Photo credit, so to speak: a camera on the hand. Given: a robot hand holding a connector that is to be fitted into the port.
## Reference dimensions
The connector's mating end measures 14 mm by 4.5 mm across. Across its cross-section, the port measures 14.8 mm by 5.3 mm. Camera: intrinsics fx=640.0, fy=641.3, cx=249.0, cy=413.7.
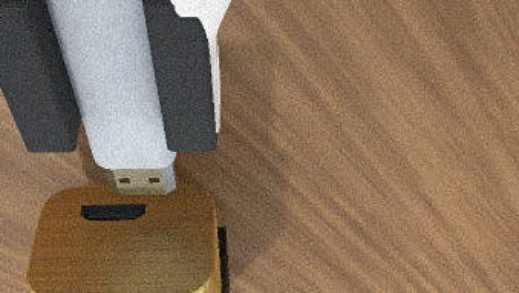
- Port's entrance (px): [112, 212]
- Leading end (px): [143, 187]
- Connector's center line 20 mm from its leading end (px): [125, 107]
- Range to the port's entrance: 15.5 cm
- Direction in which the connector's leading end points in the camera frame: [0.02, 0.42, 0.91]
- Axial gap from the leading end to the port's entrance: 8.3 mm
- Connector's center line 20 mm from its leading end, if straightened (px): [126, 99]
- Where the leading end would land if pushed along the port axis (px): [149, 217]
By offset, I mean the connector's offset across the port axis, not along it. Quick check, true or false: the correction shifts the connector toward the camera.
False
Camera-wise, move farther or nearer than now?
Farther
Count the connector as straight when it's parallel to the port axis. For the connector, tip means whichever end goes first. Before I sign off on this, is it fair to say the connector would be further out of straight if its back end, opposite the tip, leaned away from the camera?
No
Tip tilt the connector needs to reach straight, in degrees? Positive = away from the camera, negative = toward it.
-6°
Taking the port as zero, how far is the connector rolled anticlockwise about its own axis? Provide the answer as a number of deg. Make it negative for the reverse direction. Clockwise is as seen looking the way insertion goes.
-1
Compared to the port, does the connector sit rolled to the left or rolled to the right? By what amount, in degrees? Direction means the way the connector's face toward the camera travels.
1 degree left
